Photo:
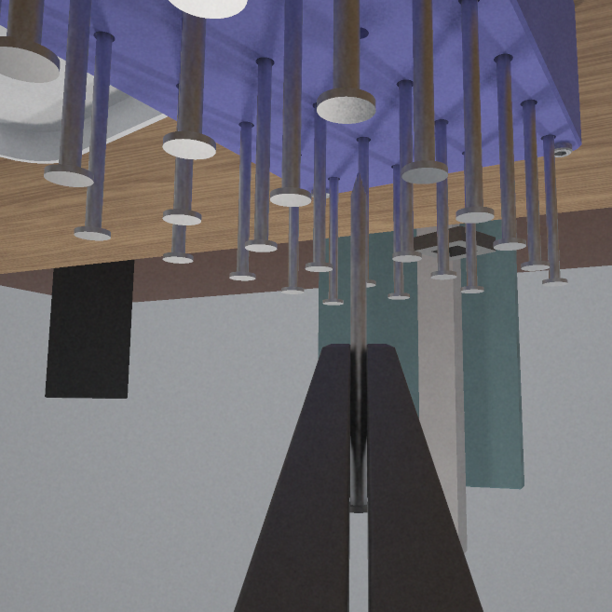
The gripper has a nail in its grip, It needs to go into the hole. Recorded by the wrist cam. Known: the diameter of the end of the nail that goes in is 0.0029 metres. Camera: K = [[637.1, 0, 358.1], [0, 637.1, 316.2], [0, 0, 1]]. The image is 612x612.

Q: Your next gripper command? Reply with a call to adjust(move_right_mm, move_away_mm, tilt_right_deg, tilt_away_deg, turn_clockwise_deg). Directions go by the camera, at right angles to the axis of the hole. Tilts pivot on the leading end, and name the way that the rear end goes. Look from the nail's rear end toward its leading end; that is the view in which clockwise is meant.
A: adjust(0.0, 0.3, 0, 0, 0)
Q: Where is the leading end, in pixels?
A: x=358, y=173
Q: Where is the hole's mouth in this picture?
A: x=358, y=33
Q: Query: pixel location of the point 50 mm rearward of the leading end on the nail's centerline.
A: x=358, y=443
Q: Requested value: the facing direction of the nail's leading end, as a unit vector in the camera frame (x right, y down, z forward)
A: [0.00, -0.99, 0.14]
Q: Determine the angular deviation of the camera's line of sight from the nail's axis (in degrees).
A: 69 degrees
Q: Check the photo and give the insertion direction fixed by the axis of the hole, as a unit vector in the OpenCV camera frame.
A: [0.00, -0.99, 0.14]
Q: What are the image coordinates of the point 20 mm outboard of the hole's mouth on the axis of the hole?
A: x=358, y=130
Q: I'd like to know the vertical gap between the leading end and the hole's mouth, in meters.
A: 0.029 m
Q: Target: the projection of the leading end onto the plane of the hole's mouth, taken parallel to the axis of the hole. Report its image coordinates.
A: x=358, y=32
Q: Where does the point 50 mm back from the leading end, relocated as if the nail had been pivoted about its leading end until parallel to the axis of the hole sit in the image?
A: x=358, y=443
